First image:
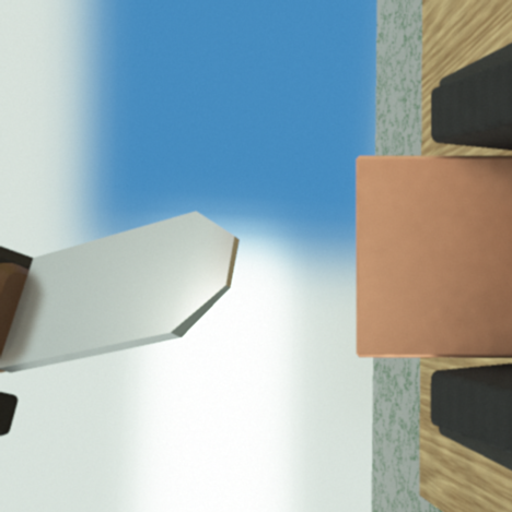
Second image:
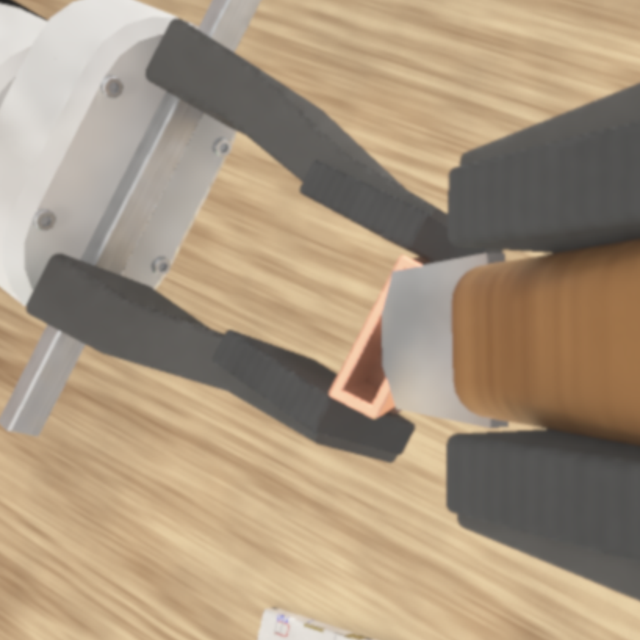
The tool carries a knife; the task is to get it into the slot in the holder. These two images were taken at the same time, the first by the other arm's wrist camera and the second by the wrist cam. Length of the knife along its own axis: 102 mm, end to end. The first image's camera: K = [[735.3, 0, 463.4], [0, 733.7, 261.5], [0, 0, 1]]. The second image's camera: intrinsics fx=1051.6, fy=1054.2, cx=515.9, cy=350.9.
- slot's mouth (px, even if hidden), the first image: (361, 256)
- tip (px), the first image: (232, 261)
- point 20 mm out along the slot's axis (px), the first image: (217, 256)
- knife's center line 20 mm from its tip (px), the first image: (128, 287)
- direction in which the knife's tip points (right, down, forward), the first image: [0.91, -0.19, -0.38]
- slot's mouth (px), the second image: (388, 337)
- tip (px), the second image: (385, 339)
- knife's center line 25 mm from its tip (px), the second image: (442, 340)
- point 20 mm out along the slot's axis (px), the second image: (371, 338)
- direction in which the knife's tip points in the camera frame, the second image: [-0.41, -0.01, 0.91]
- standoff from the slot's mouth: 0.0184 m
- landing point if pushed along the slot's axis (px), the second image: (399, 338)
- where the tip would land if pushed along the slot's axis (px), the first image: (363, 261)
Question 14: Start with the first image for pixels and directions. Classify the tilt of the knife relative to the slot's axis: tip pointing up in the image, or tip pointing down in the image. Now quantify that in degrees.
11.4° up
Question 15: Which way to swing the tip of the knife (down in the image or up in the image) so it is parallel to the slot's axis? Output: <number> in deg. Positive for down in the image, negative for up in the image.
11.4
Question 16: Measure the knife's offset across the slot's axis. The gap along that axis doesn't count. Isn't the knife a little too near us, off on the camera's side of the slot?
No
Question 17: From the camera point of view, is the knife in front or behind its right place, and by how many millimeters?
Behind, 1.8 mm
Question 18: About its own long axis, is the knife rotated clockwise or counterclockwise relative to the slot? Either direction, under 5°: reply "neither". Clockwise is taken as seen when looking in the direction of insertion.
counterclockwise
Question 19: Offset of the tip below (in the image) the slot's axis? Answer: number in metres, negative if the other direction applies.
0.0007
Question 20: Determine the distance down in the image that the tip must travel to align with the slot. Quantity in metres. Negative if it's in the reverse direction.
-0.0007
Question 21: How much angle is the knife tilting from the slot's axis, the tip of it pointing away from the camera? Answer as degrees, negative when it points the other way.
-21.4
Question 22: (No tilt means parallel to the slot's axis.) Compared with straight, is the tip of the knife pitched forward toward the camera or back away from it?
The tip is pitched forward toward the camera.
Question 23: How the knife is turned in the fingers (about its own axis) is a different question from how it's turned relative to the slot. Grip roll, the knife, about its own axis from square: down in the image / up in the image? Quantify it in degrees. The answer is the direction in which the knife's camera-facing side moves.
1.8° up
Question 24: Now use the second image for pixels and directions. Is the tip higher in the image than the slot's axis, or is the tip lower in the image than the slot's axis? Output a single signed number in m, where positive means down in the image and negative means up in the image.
0.0002
